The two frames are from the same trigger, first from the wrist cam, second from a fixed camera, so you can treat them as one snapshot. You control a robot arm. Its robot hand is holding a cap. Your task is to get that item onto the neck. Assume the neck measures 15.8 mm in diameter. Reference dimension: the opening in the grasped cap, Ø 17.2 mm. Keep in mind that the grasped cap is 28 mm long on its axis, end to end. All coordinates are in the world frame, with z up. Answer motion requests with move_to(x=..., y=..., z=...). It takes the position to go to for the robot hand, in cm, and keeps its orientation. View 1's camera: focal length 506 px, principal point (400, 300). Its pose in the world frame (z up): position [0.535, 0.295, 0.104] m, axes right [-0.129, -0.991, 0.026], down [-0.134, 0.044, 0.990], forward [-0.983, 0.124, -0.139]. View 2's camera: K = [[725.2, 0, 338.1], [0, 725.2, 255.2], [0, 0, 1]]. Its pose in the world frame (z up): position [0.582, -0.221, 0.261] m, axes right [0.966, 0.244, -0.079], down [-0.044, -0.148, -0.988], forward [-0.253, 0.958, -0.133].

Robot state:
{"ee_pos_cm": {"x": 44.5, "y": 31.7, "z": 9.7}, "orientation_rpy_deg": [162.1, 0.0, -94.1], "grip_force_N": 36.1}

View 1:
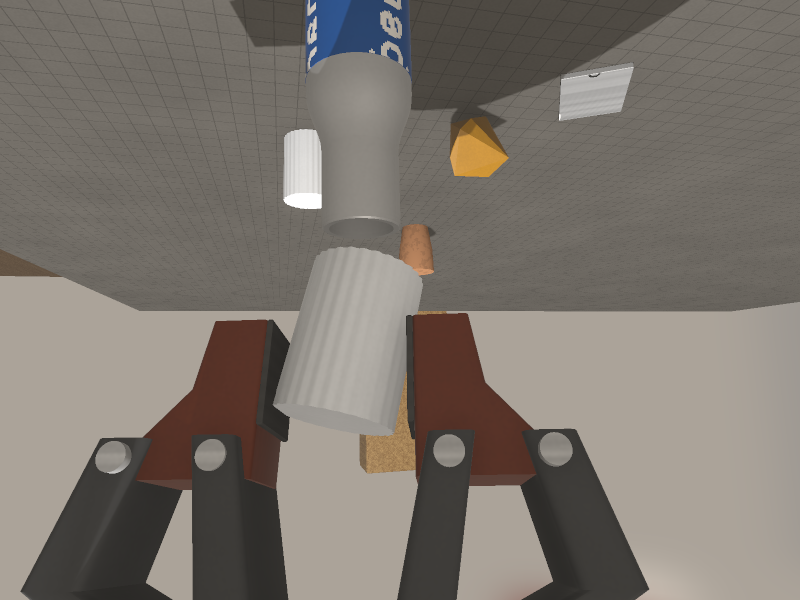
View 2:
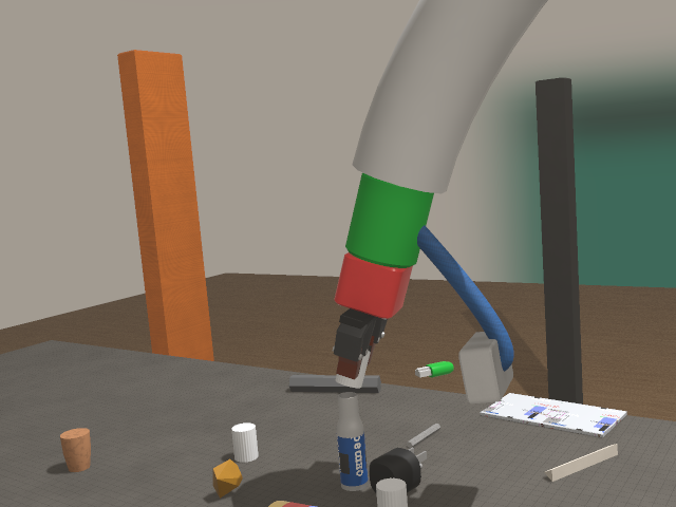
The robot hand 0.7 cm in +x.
move_to(x=45.2, y=31.7, z=9.7)

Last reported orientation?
[162.1, 0.0, -94.1]
